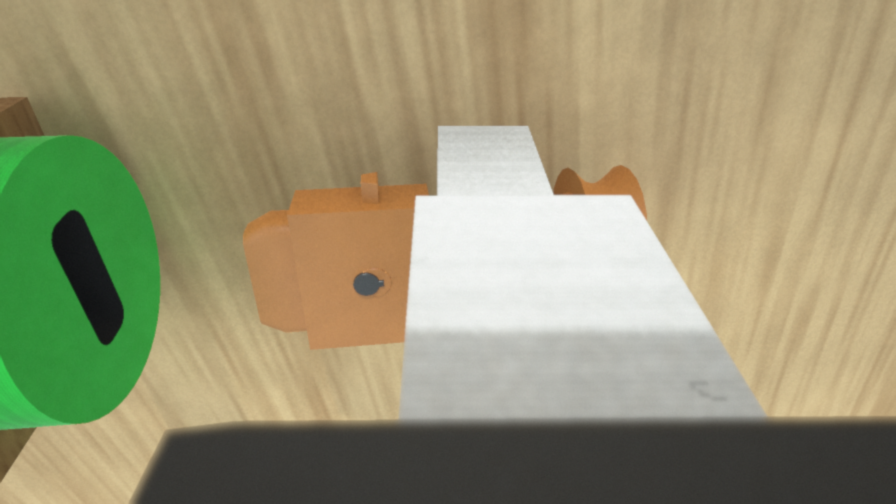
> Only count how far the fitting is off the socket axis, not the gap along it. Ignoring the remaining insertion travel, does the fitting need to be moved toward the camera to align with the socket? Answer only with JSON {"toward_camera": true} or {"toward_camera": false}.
{"toward_camera": true}
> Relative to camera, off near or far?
Far
